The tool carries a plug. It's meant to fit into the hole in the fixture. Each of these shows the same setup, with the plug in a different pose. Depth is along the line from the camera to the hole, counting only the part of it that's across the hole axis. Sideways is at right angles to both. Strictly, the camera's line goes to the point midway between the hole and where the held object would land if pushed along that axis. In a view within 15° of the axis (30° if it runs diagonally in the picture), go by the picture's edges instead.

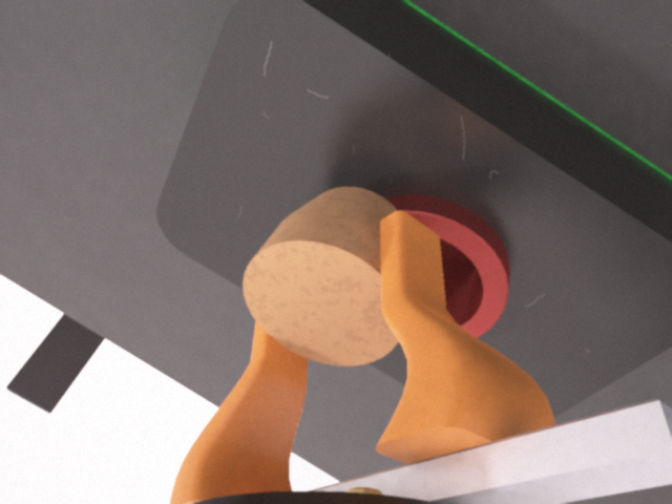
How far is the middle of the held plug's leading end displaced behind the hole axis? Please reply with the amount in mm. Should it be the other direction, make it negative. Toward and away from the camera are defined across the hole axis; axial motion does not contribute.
-10
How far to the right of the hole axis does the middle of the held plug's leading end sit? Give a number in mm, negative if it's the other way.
-17

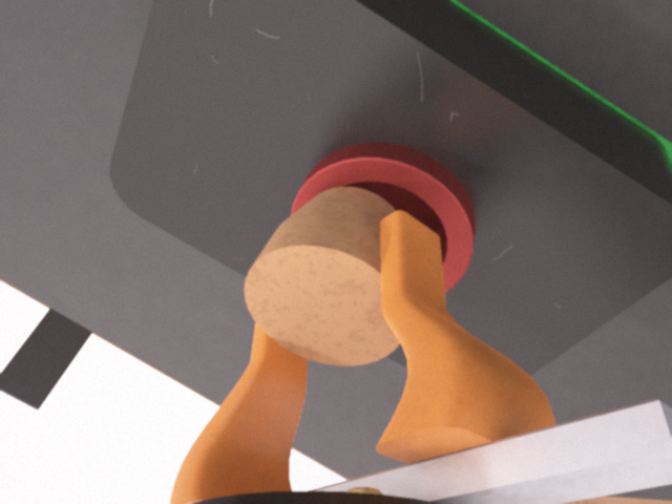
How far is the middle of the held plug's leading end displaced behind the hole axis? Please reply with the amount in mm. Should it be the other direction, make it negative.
-1
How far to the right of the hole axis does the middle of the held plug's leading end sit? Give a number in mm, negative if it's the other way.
-6

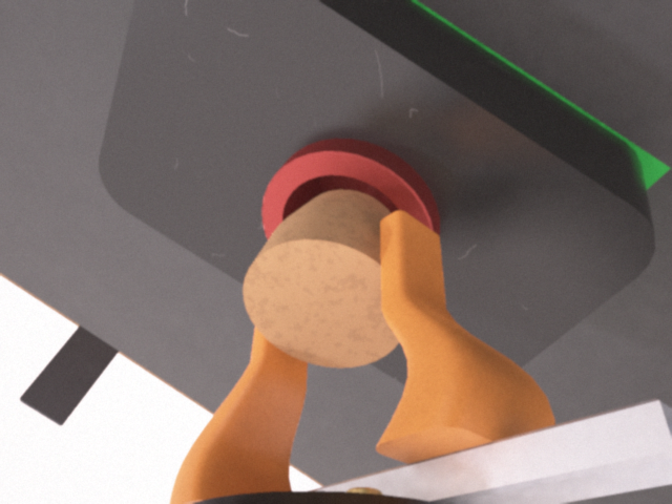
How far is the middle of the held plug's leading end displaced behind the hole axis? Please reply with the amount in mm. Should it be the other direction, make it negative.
-2
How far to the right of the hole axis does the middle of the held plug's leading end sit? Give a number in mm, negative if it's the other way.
1

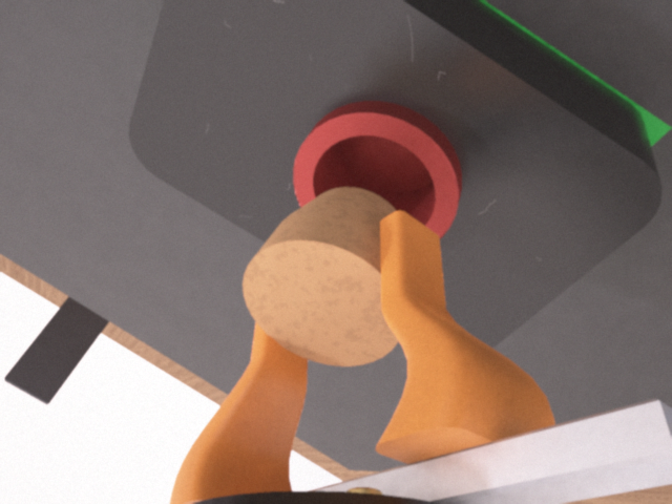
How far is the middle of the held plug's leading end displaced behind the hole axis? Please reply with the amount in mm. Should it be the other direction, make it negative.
0
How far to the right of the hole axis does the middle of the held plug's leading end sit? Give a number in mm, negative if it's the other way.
0

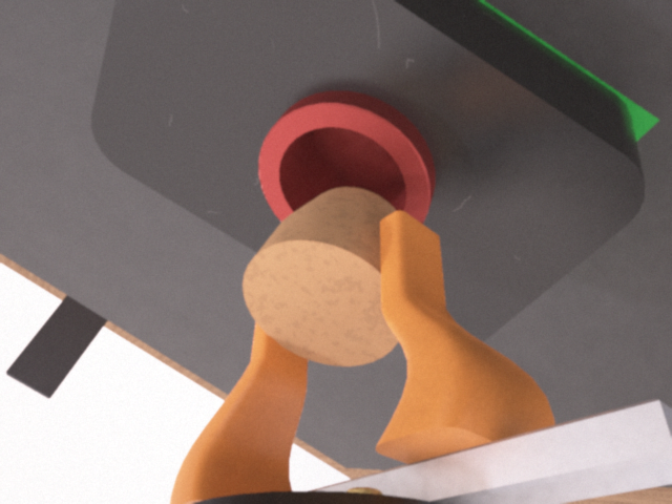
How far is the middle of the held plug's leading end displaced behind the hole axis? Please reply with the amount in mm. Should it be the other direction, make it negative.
2
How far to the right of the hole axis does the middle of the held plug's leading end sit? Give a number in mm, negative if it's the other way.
7

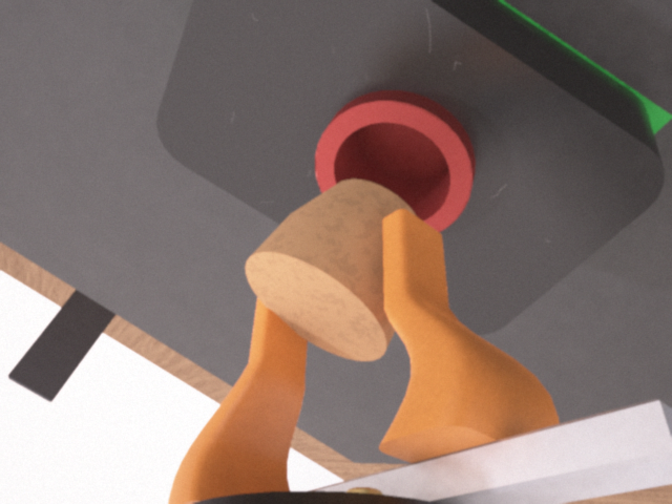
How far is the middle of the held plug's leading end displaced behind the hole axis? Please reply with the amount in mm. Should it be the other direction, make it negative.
-6
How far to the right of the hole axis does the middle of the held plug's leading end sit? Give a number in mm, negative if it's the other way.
1
